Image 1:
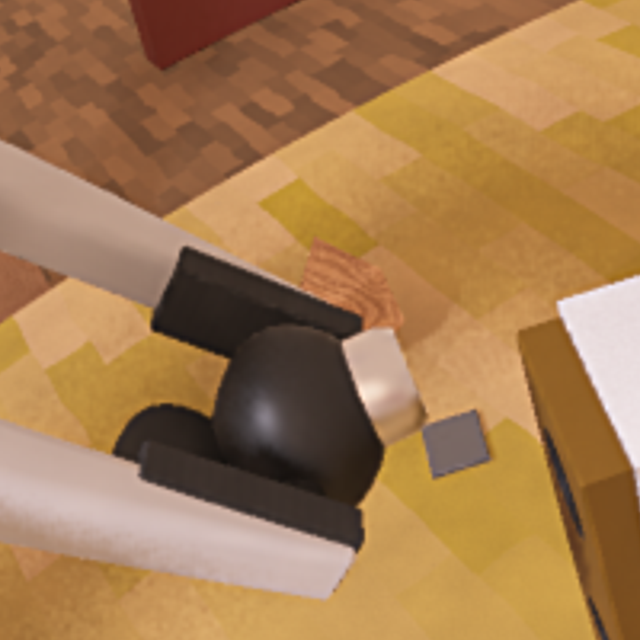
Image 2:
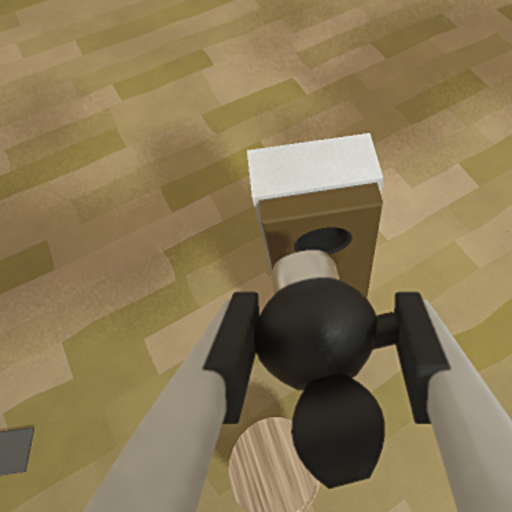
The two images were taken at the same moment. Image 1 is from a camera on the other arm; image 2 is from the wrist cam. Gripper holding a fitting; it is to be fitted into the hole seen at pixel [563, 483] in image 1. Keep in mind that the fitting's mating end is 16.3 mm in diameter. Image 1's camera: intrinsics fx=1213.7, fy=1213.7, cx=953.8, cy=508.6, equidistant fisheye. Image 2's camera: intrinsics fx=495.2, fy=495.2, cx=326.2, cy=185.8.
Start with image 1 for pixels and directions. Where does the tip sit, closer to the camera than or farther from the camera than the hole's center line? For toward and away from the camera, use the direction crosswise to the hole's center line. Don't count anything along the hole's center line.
Closer

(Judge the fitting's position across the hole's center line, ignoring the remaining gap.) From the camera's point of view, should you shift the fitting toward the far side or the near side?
The far side
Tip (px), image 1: [410, 373]
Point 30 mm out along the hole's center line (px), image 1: [381, 550]
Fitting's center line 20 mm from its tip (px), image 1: [285, 431]
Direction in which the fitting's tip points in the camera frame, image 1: [0.85, -0.42, 0.33]
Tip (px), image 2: [301, 262]
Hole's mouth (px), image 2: [323, 242]
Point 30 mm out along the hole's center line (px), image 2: [341, 337]
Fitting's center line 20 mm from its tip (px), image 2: [318, 342]
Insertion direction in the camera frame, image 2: [-0.18, -0.81, 0.56]
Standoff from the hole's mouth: 16.9 mm
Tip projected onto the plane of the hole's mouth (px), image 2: [292, 205]
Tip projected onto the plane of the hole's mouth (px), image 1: [521, 335]
